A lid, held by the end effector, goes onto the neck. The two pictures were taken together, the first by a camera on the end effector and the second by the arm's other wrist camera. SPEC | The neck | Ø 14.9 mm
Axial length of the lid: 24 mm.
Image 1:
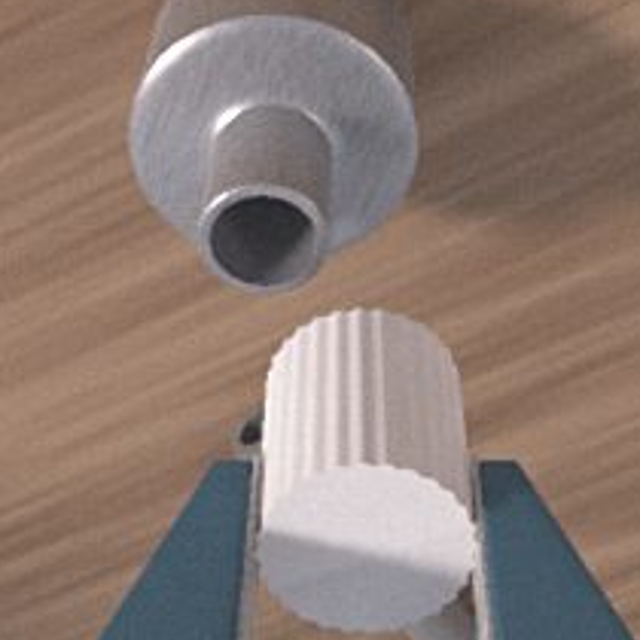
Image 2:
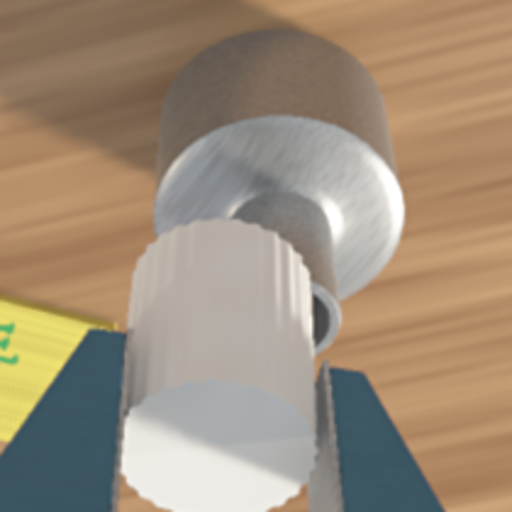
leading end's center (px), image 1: [363, 387]
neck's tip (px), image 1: [263, 241]
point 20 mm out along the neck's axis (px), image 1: [251, 358]
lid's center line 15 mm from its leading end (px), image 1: [365, 483]
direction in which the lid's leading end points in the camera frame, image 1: [-0.01, -0.41, 0.91]
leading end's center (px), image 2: [221, 286]
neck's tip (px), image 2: [283, 322]
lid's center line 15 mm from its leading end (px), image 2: [217, 384]
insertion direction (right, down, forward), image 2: [0.00, -0.46, 0.89]
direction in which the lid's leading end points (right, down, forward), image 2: [0.02, -0.49, 0.87]
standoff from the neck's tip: 9.7 mm
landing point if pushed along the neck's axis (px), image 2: [221, 233]
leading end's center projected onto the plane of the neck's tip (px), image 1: [363, 331]
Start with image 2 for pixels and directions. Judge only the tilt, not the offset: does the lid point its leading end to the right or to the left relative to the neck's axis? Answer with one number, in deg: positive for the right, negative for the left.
1
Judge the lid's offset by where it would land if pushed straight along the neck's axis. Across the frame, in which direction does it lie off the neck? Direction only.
left
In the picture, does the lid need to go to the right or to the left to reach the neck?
It needs to go to the right.
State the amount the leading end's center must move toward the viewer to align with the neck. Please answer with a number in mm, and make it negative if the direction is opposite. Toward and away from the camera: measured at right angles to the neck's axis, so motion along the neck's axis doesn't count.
-14.9
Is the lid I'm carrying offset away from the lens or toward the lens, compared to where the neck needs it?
It's offset toward the lens.
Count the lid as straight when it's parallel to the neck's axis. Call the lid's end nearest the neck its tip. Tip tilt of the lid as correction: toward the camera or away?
As correction, the tip should be tilted 2° away from the camera.
